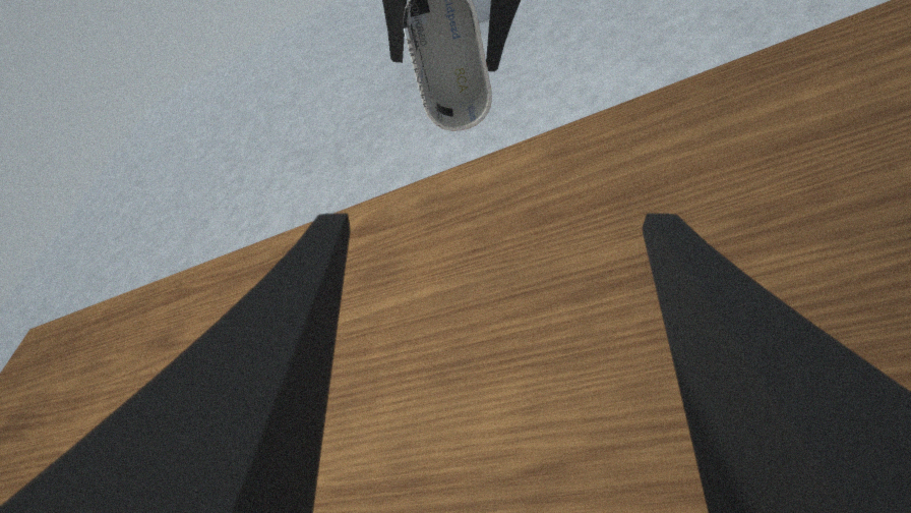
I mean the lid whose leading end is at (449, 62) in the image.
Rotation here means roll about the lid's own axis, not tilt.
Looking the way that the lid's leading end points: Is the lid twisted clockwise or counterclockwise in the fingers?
Clockwise
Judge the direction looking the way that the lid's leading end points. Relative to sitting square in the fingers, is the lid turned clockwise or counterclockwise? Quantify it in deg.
19 degrees clockwise
